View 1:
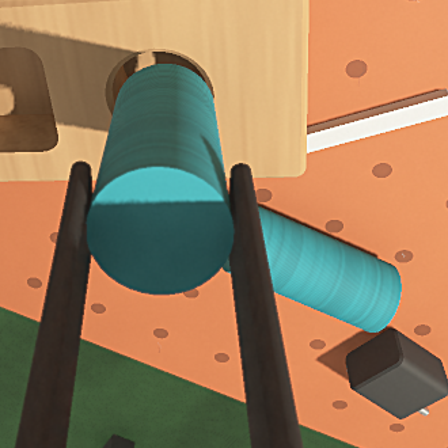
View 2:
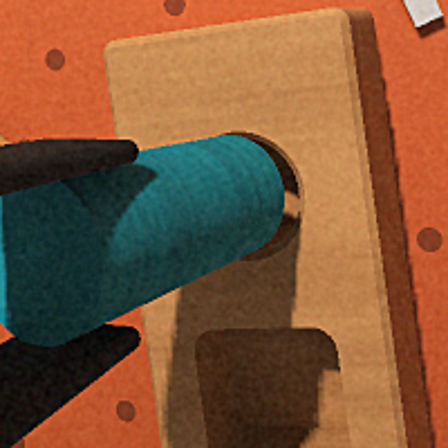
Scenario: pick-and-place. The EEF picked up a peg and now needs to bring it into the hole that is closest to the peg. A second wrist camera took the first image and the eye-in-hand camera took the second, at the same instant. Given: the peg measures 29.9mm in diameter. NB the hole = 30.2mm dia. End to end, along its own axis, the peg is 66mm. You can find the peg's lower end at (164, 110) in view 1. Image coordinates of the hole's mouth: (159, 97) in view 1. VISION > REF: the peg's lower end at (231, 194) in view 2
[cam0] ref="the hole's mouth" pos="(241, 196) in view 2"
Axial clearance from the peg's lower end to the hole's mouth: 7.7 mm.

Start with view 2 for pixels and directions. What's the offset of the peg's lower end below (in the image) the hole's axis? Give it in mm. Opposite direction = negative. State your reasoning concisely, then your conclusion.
Tip at (231, 194), hole at (241, 196)
Gap along the axis ≈ 7.7 mm
Pushed straight in, it lands at (241, 187)
Its miss has a component of 9.3 px toward the top of the picture
Scale that way ≈ 3.79 px/mm
Offset = 9.3 / 3.79 = 2.5 mm
So: -2.5

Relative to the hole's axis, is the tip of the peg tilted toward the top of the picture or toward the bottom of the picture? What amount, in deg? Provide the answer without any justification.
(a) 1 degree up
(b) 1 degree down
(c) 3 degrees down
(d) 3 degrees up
c

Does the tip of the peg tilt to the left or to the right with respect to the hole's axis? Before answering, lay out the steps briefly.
Tip at (231, 194)
50 mm back along its center line: (98, 238)
If it were straight, that would be at (142, 259)
The difference has a component of 46.9 px to the left
At about 4.81 px/mm, that's 46.9 / 4.81 = 9.8 mm
Its back end leans asin(9.8 / 50) = 11° that way, so its tip points to the right
So: right
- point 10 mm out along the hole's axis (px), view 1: (156, 114)
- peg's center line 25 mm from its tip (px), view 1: (163, 146)
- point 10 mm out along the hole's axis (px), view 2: (229, 206)
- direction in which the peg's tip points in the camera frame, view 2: [0.46, -0.01, 0.89]
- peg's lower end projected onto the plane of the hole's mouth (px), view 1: (167, 97)
